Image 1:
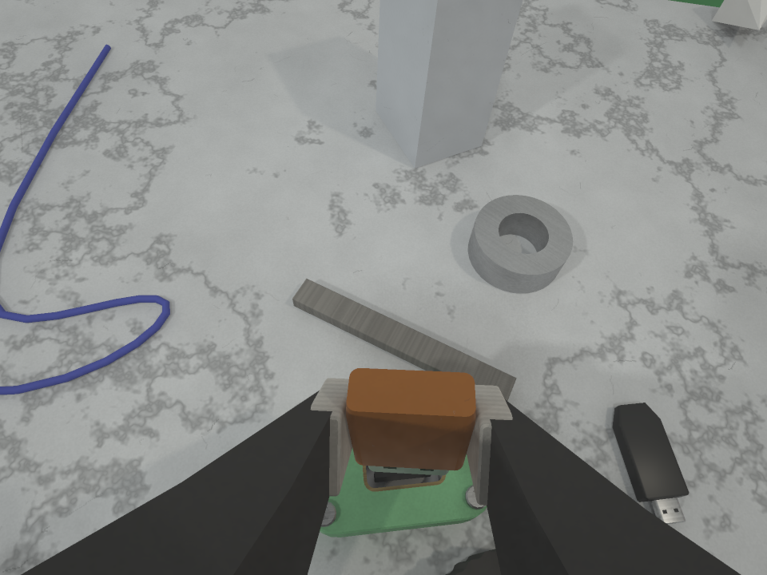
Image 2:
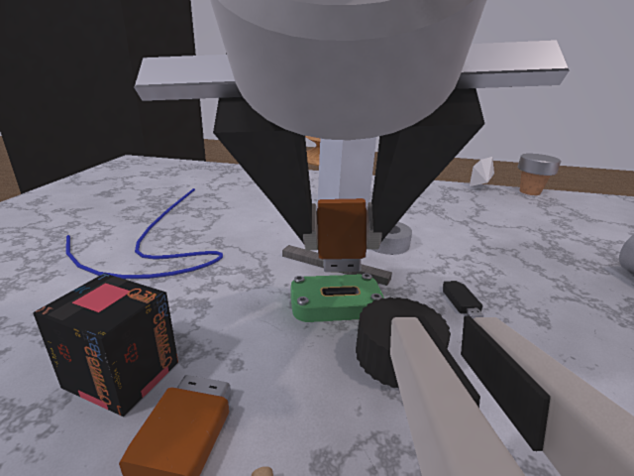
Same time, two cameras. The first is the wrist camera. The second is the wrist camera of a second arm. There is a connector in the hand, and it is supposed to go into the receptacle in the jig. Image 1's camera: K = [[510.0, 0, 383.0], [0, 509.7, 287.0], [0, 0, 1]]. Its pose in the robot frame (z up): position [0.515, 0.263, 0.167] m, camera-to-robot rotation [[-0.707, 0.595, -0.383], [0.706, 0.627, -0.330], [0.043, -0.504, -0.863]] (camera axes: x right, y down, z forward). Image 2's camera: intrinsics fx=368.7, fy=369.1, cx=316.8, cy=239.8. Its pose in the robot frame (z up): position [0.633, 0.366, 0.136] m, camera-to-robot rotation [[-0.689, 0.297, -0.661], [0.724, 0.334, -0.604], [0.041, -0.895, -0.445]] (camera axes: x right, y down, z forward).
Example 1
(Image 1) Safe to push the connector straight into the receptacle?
No. Tilt the connector's back end 4 degrees to the right and 7 degrees toward the bottom of the picture, pivoting on its leading end. Roll it 10 degrees anticlockwise, as seen from its back end. Then guide it straight in.
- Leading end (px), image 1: (408, 460)
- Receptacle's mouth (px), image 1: (404, 470)
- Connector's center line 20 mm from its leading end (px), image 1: (409, 431)
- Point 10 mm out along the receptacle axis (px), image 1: (407, 463)
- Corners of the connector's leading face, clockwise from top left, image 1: (369, 444), (449, 448), (449, 476), (367, 471)
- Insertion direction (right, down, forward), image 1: [-0.04, 0.50, 0.86]
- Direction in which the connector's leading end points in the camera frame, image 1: [0.03, 0.61, 0.79]
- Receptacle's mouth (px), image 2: (340, 291)
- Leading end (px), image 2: (342, 269)
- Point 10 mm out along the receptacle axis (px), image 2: (341, 277)
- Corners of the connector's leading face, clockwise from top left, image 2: (324, 267), (360, 266), (361, 271), (323, 272)
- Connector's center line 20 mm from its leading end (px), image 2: (341, 237)
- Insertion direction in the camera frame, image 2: [-0.04, 0.89, 0.44]
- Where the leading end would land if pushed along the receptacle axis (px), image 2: (340, 291)
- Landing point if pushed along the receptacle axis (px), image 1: (404, 471)
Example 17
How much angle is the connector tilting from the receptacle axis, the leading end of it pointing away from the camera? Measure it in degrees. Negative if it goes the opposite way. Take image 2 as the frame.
-7
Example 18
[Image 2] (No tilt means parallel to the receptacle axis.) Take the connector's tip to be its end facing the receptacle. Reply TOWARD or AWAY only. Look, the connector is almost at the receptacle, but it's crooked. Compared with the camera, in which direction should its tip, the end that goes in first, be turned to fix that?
AWAY
